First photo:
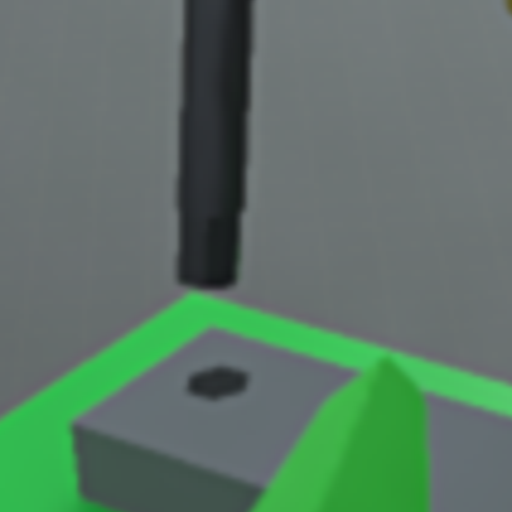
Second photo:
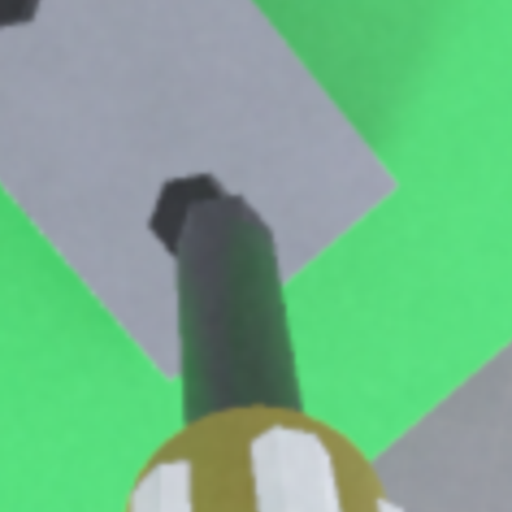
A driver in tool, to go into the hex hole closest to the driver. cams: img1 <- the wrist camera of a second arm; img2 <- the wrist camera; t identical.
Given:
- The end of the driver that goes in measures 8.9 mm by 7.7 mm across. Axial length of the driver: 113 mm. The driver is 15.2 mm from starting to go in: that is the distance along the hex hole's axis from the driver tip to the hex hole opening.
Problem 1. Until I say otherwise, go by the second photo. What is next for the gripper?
Tilt the driver's back end 8° right and 7° up in the image, pivoting on its tip. Then slide it straight in.

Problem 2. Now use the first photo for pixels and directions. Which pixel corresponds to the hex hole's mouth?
(217,382)

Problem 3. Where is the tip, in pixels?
(208,281)

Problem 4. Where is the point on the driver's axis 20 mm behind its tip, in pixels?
(214,133)

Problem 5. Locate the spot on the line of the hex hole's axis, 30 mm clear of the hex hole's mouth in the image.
(199,178)

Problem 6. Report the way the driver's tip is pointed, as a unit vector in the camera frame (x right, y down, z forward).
[-0.07, 0.96, 0.25]

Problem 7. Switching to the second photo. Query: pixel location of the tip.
(223,237)

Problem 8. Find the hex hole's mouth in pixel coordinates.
(194,217)

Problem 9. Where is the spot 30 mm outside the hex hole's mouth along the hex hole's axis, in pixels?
(253,259)

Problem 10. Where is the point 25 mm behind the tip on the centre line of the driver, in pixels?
(232,315)

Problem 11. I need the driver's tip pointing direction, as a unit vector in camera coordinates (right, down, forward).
[-0.05, -0.35, 0.93]

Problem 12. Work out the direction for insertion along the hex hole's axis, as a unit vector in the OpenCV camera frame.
[-0.20, -0.22, 0.95]

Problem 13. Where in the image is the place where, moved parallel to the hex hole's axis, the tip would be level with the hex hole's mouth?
(195,217)

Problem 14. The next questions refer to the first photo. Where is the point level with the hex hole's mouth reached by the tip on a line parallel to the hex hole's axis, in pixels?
(217,382)

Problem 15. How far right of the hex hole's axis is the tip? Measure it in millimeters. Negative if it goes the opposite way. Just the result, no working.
0
